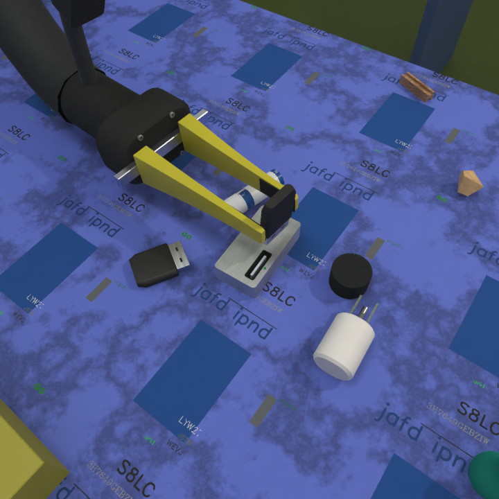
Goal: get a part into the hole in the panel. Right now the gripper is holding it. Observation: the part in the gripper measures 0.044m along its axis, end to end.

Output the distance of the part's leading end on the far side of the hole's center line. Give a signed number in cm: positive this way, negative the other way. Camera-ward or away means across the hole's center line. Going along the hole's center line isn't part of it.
1.7

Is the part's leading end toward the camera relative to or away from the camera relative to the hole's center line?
away

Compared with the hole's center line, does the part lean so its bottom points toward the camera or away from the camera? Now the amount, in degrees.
0°

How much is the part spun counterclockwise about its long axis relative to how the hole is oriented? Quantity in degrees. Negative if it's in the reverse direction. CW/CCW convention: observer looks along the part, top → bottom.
-8

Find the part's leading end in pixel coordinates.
(274, 233)

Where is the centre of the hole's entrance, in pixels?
(258, 264)

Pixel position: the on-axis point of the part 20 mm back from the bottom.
(276, 217)

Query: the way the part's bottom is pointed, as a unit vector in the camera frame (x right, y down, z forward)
[-0.04, 0.54, 0.84]

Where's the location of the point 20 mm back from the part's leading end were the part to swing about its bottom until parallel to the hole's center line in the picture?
(274, 217)

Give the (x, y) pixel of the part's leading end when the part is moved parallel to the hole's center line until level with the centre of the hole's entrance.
(274, 246)
